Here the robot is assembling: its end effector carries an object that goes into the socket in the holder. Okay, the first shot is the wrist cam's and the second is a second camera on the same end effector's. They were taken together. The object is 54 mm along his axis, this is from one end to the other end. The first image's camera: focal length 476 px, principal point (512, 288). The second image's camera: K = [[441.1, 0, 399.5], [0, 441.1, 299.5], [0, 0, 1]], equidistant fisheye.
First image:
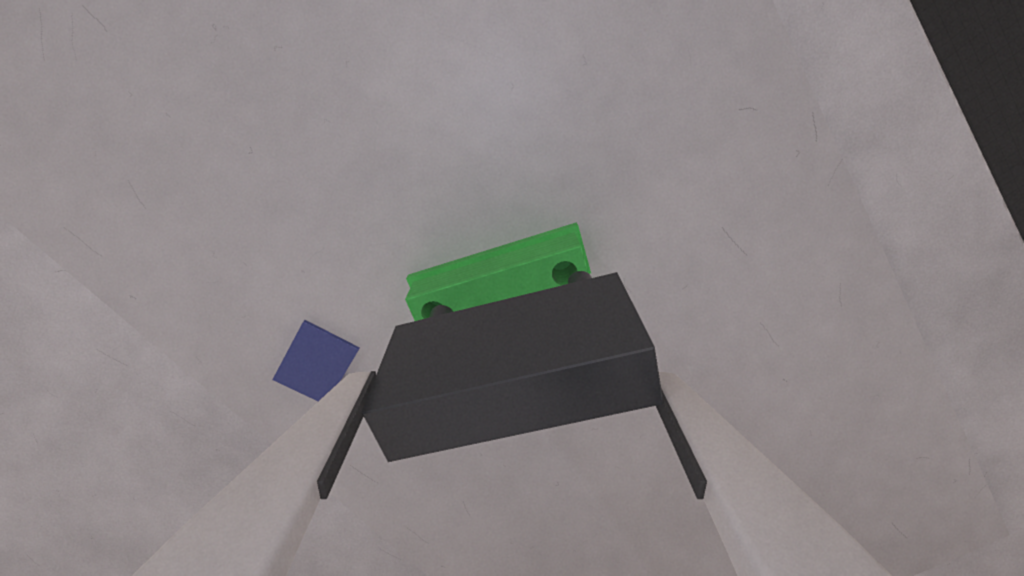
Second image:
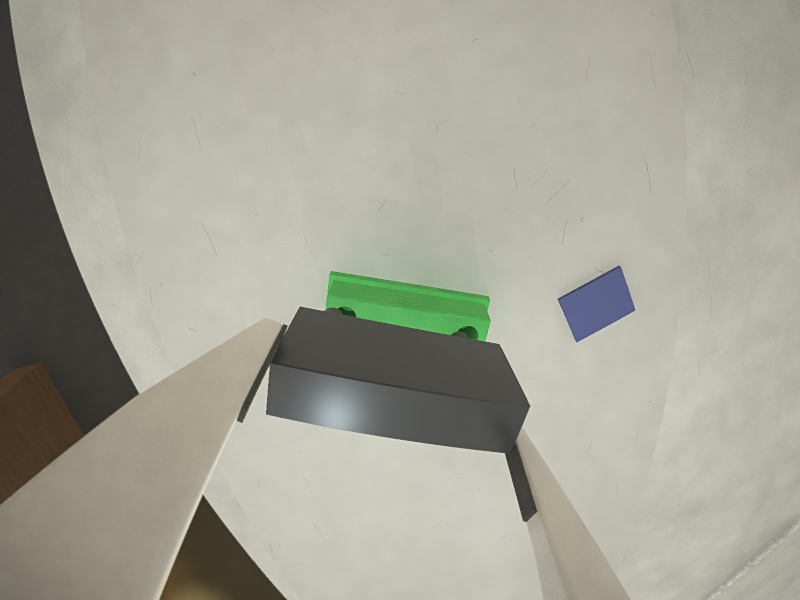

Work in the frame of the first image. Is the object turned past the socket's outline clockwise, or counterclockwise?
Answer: clockwise

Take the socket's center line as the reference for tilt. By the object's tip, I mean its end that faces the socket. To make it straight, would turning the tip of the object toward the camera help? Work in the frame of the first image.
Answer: No

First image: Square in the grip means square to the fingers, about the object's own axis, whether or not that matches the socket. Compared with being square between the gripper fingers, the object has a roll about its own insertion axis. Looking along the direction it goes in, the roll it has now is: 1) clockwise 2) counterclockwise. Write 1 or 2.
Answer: 2

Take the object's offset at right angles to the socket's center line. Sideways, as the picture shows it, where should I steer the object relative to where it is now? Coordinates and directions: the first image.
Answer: Further left

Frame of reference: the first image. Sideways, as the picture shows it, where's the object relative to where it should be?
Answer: Too far right

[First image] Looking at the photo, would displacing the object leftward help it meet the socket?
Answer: Yes
